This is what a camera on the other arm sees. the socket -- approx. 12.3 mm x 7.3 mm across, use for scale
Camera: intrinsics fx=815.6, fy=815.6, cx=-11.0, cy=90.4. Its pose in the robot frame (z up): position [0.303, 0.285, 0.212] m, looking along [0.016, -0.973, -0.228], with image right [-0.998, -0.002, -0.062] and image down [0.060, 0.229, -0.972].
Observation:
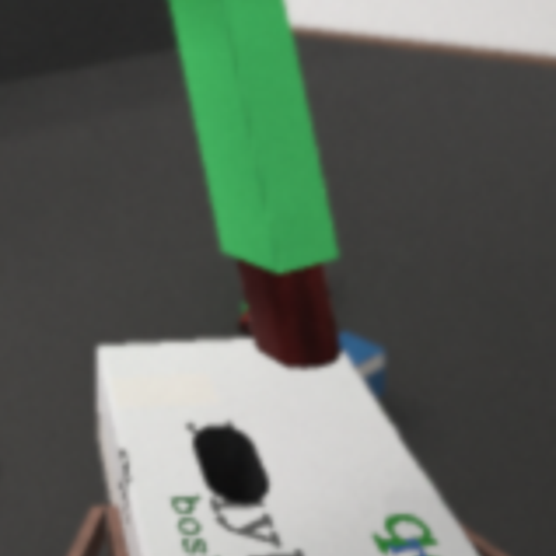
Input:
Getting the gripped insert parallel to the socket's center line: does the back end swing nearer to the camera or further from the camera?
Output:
nearer
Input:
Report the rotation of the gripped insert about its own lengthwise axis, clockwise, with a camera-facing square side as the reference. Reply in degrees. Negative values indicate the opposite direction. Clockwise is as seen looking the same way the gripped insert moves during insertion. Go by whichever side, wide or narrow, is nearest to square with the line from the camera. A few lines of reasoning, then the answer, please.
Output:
Across its leading end, its midline runs from (270, 358) to (323, 344)
Square to the camera, that would run from (266, 354) to (328, 348)
So it's rolled about 26° anticlockwise
Answer: -26
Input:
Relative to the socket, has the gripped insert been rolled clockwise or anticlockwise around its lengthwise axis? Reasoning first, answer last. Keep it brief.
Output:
Across its leading end, its midline runs from (270, 358) to (323, 344)
Matched to the socket, that would run from (268, 357) to (326, 345)
So it's rolled about 11° anticlockwise
Answer: anticlockwise
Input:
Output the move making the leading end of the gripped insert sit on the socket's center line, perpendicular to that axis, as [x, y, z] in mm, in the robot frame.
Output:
[7.4, 1.5, -0.1]
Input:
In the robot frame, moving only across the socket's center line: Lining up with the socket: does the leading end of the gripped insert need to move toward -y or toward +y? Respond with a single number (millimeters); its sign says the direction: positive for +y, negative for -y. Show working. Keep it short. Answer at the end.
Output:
Move to the right ≈ -6.4 mm, along [-0.94, 0.34, -0.04]
Move further from the camera ≈ -4.0 mm, along [-0.34, -0.93, 0.09]
y: -6.4 × 0.34 + -4.0 × -0.93 = 1.5 mm
Answer: +1.5
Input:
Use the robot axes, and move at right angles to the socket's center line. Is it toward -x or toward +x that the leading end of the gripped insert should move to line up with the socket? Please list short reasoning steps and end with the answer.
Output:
Move to the right ≈ -6.4 mm, along [-0.94, 0.34, -0.04]
Move further from the camera ≈ -4.0 mm, along [-0.34, -0.93, 0.09]
x: -6.4 × -0.94 + -4.0 × -0.34 = 7.4 mm
Answer: +x
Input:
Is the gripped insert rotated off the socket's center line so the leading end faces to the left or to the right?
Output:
right
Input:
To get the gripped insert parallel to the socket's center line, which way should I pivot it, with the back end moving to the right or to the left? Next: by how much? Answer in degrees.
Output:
right, 15°
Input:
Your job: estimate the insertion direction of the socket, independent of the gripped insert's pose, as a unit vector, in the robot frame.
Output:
[0.01, -0.10, -1.00]
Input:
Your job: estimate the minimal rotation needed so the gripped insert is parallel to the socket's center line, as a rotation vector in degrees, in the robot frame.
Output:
[-18, -9, 1]
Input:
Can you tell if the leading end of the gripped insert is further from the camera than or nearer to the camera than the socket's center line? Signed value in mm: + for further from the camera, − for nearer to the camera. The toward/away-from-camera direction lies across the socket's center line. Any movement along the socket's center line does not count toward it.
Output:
+4.0
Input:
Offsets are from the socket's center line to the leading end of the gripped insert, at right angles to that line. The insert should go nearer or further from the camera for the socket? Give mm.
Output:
Nearer, 4.0 mm.
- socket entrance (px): (229, 462)
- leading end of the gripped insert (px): (297, 351)
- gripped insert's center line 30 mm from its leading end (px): (242, 88)
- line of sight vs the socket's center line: 48°
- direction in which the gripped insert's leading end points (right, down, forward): [0.21, 0.98, 0.00]
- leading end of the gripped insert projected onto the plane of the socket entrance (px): (289, 449)
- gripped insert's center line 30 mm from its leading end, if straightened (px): (317, 98)
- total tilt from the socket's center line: 20°
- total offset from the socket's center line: 7.6 mm
